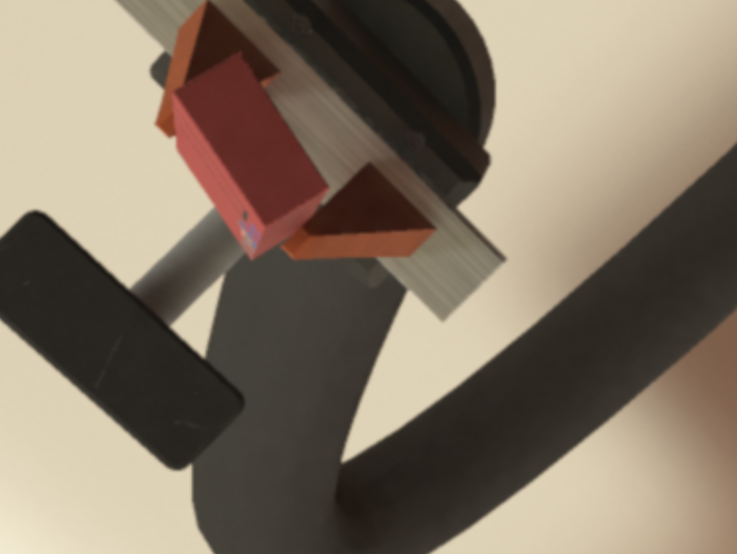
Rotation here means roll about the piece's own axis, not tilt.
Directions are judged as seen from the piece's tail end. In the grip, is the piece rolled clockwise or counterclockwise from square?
Counterclockwise

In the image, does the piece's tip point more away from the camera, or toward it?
Toward
